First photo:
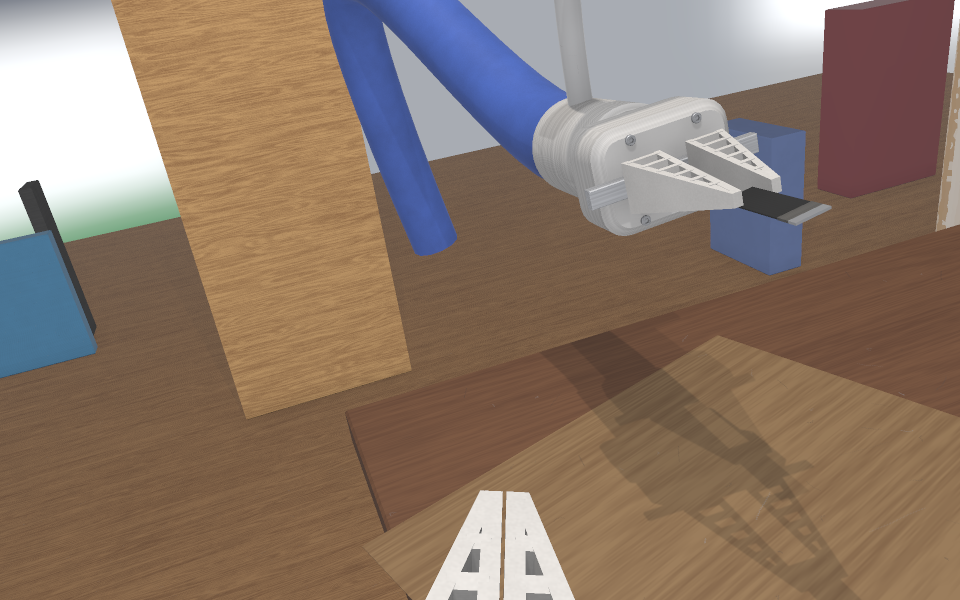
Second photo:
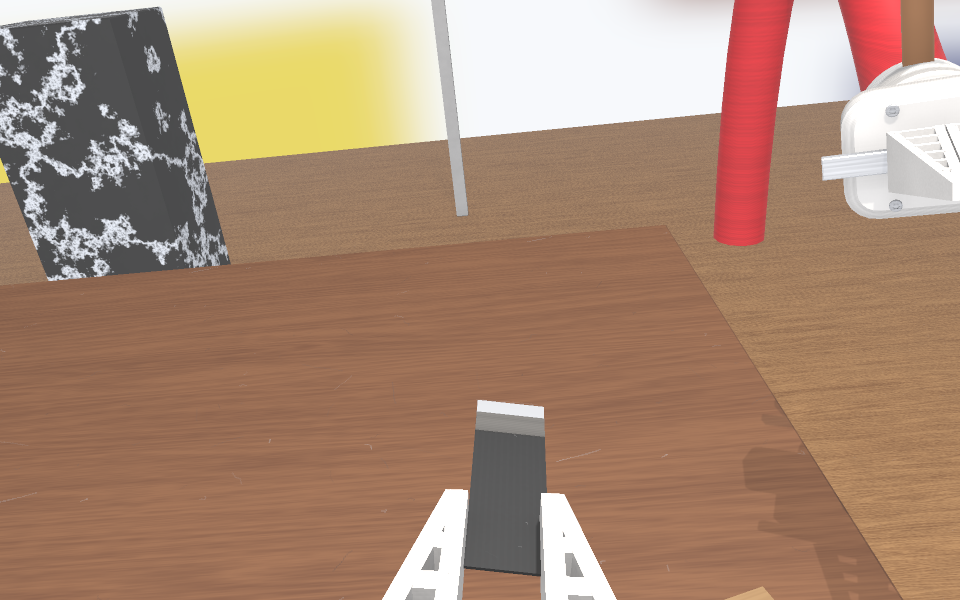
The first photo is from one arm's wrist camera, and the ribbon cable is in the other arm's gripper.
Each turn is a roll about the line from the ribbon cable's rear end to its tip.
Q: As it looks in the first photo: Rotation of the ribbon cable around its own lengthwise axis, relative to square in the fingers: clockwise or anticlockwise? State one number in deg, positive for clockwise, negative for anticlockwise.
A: -5

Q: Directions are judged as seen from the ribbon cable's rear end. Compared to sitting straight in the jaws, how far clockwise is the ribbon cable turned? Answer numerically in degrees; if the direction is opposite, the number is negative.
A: +5

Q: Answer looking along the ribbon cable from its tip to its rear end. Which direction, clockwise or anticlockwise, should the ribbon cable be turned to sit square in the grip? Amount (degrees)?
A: Clockwise, 5 degrees

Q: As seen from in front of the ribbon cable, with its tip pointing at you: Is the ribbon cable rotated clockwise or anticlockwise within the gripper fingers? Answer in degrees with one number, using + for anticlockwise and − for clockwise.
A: +5
